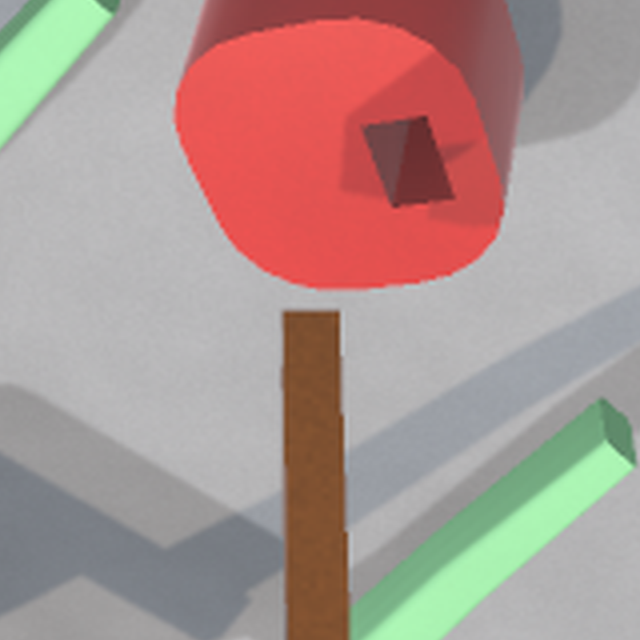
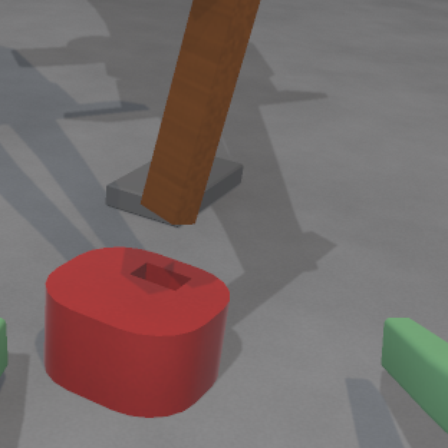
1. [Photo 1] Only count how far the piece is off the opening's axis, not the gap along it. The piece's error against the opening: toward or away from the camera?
Away
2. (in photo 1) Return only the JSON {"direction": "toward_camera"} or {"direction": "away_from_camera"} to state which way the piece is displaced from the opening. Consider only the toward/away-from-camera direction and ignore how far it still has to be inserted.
{"direction": "away_from_camera"}
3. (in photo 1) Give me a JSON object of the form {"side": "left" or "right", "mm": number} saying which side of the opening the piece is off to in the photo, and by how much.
{"side": "left", "mm": 5.9}
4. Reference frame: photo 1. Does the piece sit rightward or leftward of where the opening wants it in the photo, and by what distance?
Leftward, 5.9 mm
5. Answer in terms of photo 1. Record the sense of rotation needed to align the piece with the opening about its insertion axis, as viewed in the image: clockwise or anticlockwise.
anticlockwise
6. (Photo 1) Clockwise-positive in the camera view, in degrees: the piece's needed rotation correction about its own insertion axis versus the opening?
-20.9°
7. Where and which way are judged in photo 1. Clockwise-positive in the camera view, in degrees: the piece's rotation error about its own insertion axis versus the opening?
20.9°
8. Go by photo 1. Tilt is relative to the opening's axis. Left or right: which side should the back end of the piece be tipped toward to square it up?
Left
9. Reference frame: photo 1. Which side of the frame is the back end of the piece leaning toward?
Right
